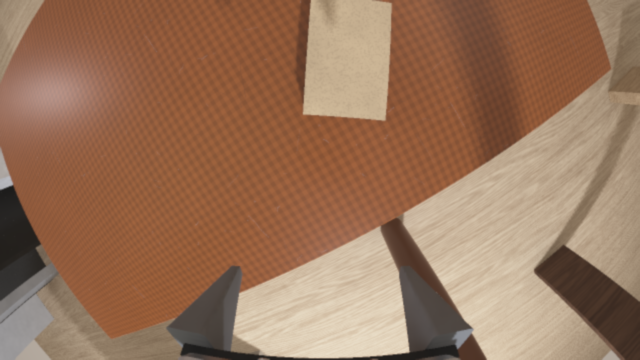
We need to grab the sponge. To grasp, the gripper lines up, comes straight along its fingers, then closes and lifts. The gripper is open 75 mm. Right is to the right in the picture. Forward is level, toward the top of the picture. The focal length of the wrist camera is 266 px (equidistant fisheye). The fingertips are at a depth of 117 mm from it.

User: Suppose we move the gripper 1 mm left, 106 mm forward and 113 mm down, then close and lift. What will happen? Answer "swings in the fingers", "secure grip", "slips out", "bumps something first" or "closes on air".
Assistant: bumps something first

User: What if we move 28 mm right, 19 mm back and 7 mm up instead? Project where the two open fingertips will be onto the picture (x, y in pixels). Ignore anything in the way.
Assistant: (300, 311) and (448, 302)

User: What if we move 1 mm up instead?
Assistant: (240, 271) and (400, 271)

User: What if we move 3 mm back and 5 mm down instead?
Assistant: (244, 269) and (396, 269)

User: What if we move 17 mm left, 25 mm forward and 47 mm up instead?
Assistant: (144, 279) and (396, 293)
